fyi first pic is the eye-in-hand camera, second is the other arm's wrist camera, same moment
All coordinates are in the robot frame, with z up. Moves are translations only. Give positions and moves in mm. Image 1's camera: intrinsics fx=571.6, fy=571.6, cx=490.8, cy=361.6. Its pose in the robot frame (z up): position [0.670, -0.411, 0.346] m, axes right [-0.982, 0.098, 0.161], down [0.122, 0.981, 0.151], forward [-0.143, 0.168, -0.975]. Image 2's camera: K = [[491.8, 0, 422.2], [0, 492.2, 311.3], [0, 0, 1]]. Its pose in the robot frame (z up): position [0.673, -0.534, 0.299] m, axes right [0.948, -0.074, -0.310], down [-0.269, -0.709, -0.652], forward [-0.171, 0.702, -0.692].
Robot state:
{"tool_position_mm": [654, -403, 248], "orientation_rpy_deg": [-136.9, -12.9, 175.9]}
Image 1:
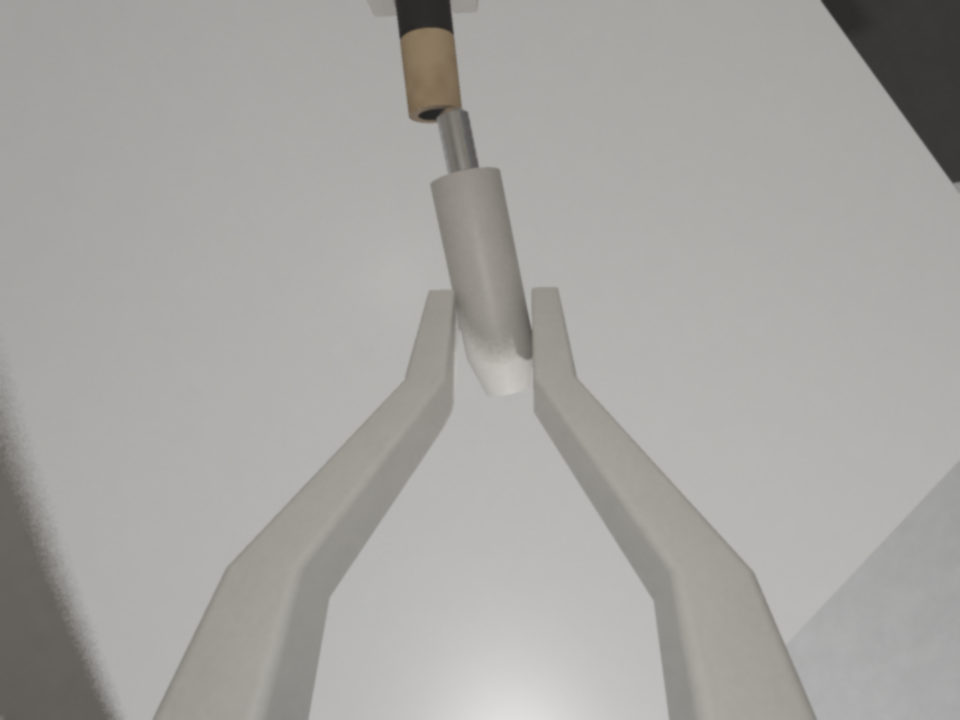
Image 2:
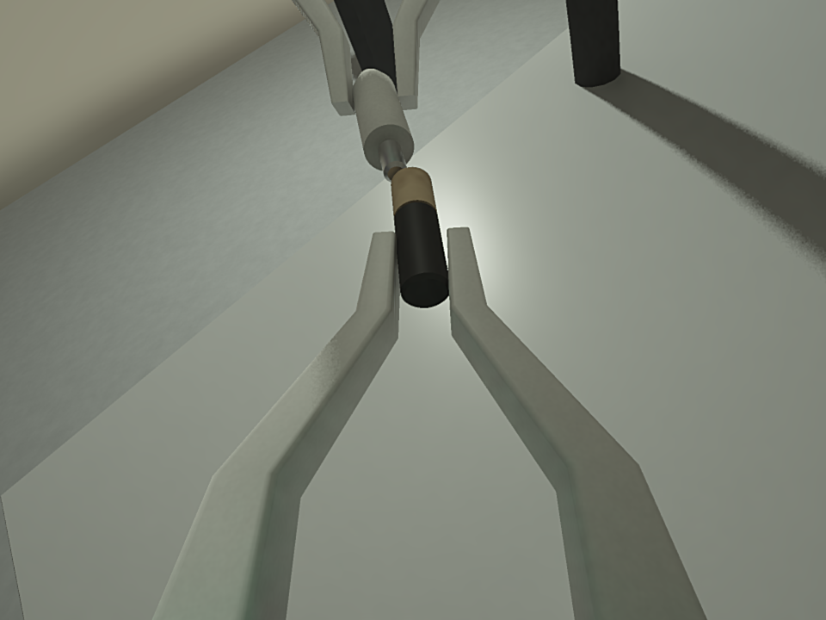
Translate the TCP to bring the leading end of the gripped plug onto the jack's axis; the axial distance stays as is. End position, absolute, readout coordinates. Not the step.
[656, -403, 245]
